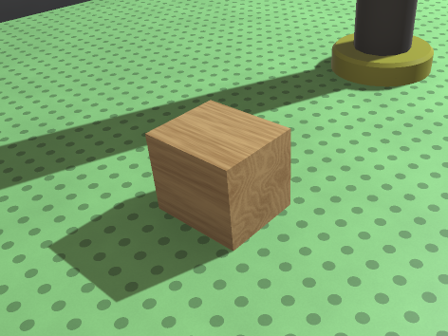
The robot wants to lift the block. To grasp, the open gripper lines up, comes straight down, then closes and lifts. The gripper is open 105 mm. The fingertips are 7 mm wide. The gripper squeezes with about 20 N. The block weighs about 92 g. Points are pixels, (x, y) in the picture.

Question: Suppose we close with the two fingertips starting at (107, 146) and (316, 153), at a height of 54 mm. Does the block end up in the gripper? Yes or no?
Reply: No
